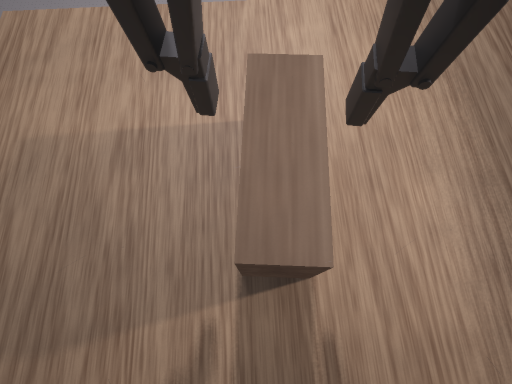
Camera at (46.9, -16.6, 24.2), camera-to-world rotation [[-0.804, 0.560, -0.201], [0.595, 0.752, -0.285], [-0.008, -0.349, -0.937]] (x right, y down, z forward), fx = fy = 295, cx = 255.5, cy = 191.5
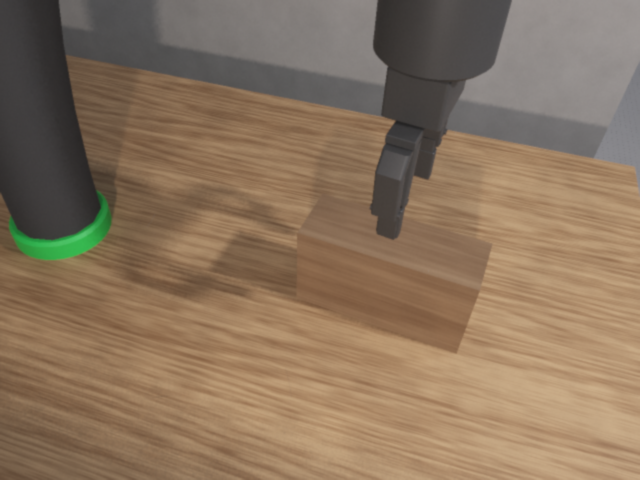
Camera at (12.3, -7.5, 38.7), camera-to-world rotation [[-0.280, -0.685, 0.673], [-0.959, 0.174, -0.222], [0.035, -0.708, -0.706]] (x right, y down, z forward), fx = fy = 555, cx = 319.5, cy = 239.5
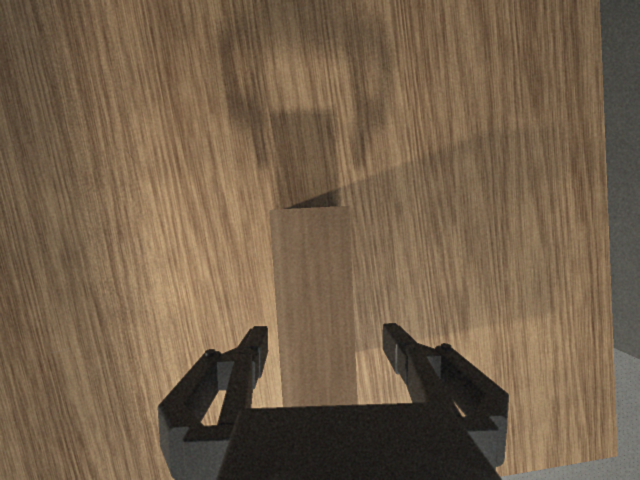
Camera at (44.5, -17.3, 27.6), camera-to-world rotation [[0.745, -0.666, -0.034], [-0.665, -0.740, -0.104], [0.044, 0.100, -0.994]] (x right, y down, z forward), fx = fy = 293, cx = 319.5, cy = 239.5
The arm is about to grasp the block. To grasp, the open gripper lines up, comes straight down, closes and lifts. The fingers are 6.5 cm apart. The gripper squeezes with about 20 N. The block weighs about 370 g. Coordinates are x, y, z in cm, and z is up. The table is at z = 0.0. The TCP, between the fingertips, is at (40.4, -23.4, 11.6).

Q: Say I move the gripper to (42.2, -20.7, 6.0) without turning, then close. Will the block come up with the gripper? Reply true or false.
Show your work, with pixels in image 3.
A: Open fingertips: (270, 265) and (357, 264)
Their height above the table: 6.0 cm
Way in: clear.
The fingers overlap it by 2.1 cm from their tips.
Width at the pads: 5.3 cm
Once gripped, the pads press on it head-on.
Weight: about 370 g
Center of mass: (314, 296), 3.0 cm horizontally from the middle of where it's gripped
The pads can hold that.
Answer: true
